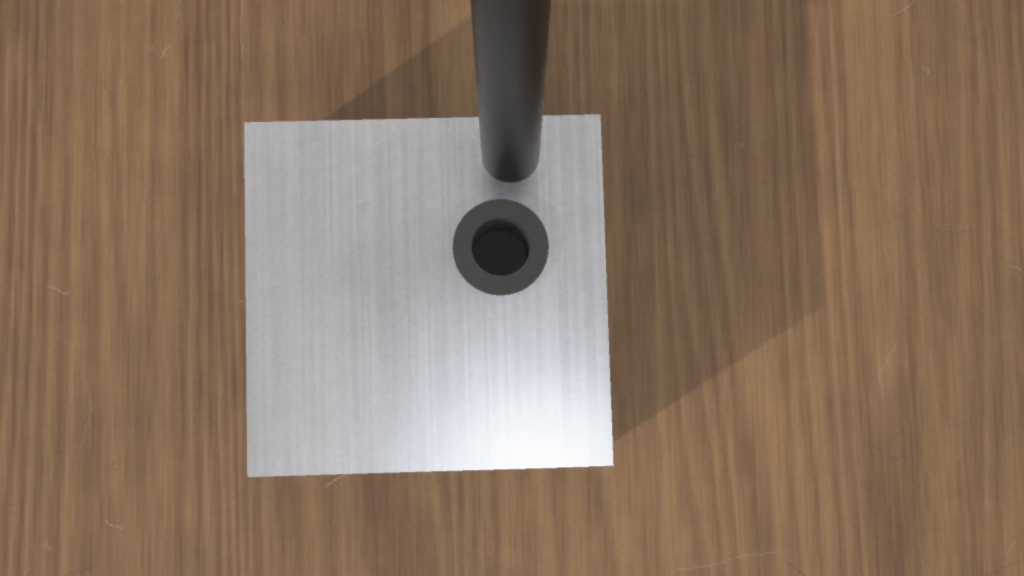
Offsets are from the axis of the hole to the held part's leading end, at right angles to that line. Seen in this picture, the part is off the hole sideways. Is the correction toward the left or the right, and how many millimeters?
Toward the left, 1.8 mm
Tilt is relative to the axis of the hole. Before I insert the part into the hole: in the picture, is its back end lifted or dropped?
Lifted
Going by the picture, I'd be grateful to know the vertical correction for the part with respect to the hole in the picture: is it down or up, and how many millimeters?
Down, 17.5 mm
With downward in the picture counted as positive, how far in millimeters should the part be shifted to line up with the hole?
+17.5 mm
